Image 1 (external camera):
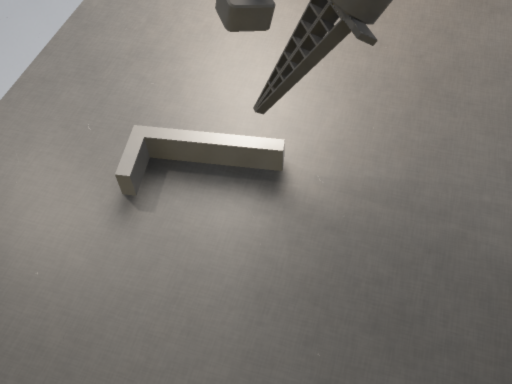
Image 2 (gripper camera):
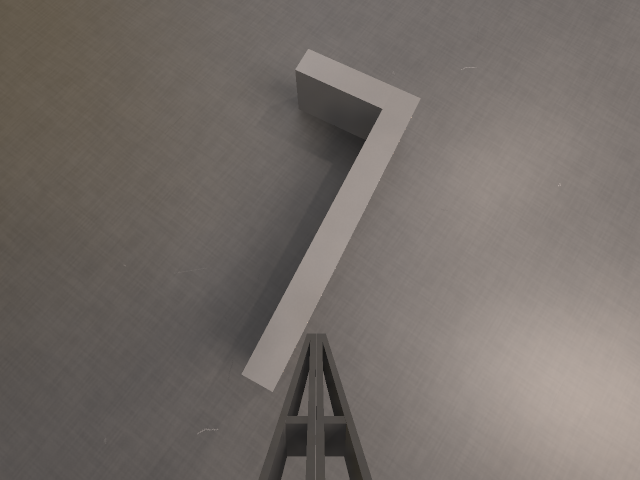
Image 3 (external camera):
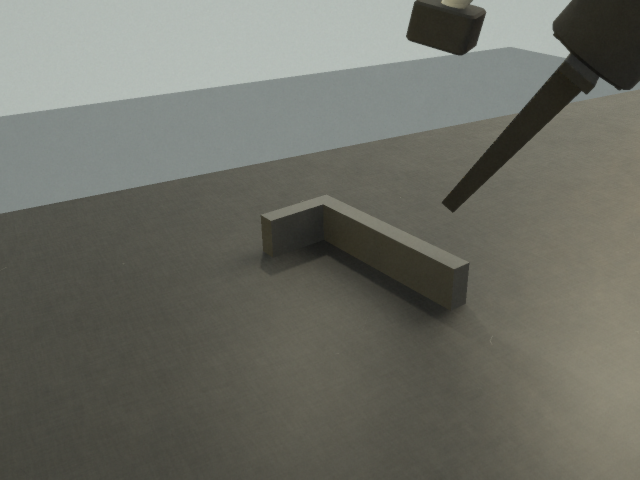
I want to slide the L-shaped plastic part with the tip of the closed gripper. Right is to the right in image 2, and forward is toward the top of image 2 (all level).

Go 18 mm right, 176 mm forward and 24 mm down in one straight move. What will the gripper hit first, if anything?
Nothing
